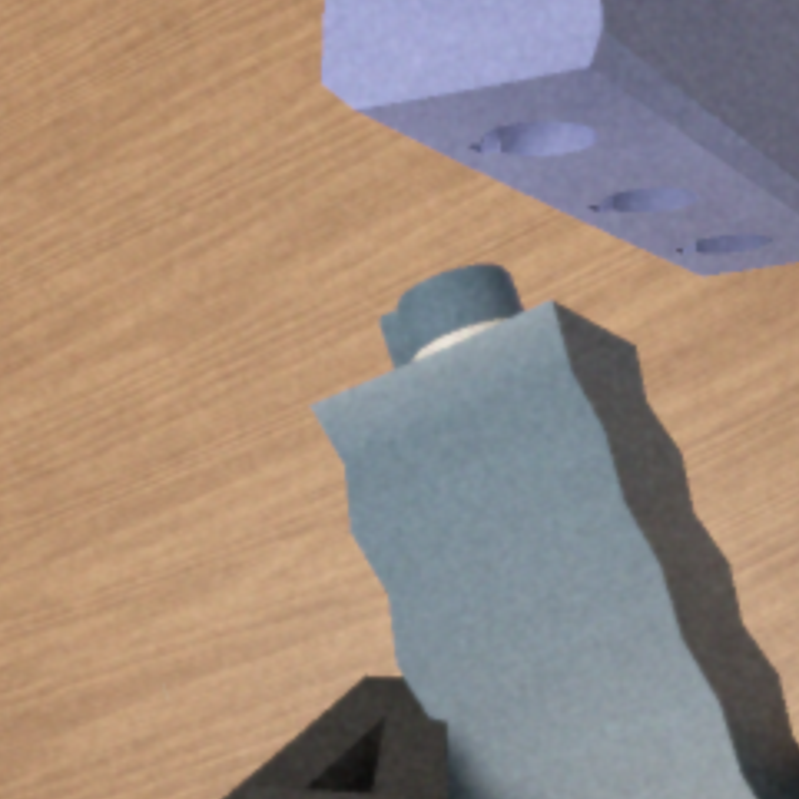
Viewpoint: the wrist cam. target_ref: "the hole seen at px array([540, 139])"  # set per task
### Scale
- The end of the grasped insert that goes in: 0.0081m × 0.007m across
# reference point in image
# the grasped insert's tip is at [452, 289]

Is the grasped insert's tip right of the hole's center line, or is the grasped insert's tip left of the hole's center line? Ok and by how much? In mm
left, 5.6 mm
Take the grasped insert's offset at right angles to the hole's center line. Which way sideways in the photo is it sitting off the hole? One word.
left
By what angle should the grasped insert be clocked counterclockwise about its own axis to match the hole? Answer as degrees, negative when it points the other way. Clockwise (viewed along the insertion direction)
+7
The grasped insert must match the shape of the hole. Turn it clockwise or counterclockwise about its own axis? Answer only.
counterclockwise
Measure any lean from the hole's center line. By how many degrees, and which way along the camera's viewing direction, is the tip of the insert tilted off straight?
9° away from the camera
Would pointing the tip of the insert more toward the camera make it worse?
No
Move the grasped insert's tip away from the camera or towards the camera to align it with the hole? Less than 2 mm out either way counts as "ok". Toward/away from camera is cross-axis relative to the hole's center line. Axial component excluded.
away
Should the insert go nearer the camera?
No
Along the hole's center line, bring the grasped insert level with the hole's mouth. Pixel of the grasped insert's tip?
[450, 111]
